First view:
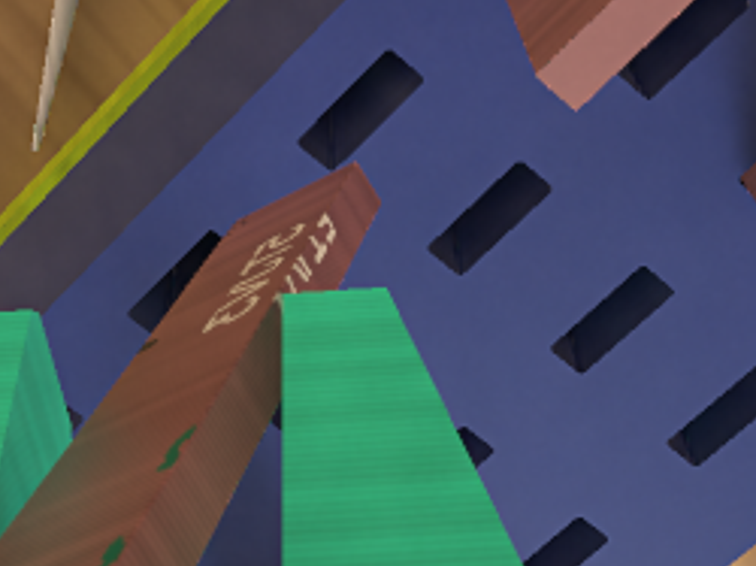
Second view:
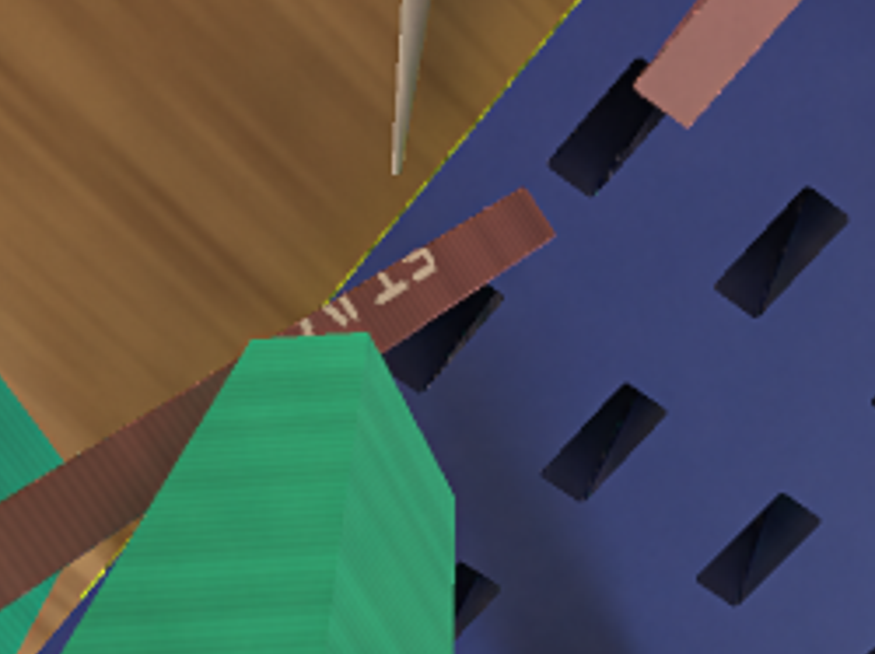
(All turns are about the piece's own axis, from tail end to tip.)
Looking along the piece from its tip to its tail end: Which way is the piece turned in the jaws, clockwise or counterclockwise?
Clockwise
